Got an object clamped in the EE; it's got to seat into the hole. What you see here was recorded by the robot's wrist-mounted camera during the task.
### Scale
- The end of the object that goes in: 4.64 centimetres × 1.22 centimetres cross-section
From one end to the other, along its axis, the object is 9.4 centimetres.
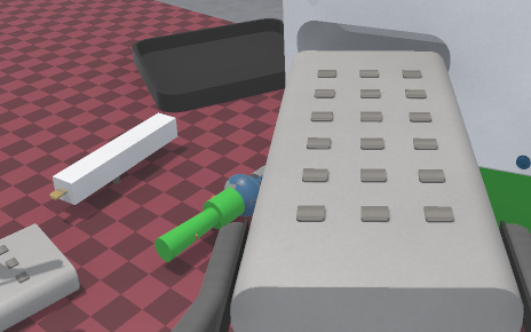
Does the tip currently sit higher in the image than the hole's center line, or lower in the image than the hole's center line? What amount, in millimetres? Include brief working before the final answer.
Tip at [368, 69], hole at [370, 51]
Gap along the axis ≈ 10.1 mm
Pushed straight in, it lands at [377, 56]
Its miss has a component of 4.2 px down in the image
Scale that way ≈ 2.91 px/mm
Offset = 4.2 / 2.91 = 1.4 mm
=> Lower, 1.4 mm
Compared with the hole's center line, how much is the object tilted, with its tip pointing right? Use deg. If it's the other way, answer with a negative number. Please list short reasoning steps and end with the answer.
Tip at [368, 69]
50 mm back along its center line: [371, 161]
If it were straight, that would be at [303, 155]
The difference has a component of 65.0 px right
At about 4.19 px/mm, that's 65.0 / 4.19 = 15.5 mm
Its tail end leans asin(15.5 / 50) = 18° that way, so its tip points left
=> -18
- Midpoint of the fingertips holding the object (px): [374, 231]
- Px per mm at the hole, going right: 3.0
